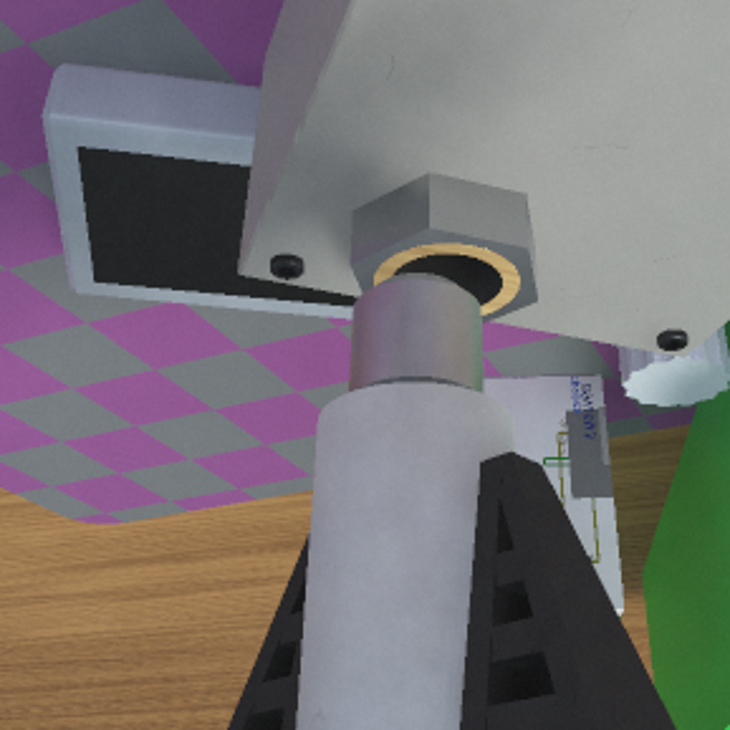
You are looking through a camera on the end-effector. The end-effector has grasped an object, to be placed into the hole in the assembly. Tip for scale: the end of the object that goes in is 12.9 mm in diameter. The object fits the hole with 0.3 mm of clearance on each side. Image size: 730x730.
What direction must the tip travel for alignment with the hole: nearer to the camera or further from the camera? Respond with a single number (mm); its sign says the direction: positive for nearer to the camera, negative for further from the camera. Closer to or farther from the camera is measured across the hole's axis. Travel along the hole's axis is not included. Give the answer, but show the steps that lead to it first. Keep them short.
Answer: Tip at (417, 296), hole at (446, 283)
Gap along the axis ≈ 12.0 mm
Pushed straight in, it lands at (418, 200)
Its miss has a component of 83.3 px nearer to the camera
Scale that way ≈ 4.84 px/mm
Offset = 83.3 / 4.84 = 17.2 mm
Answer: -17.2

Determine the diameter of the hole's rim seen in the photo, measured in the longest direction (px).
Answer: 112 px

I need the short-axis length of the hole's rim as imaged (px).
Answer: 58 px

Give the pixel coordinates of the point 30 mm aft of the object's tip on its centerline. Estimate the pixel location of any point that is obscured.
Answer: (413, 602)

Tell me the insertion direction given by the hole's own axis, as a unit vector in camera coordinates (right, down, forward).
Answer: [0.00, -0.81, 0.58]

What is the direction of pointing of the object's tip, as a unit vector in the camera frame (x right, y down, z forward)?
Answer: [0.00, -0.81, 0.58]

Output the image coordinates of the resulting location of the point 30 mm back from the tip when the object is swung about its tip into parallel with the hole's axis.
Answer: (413, 602)
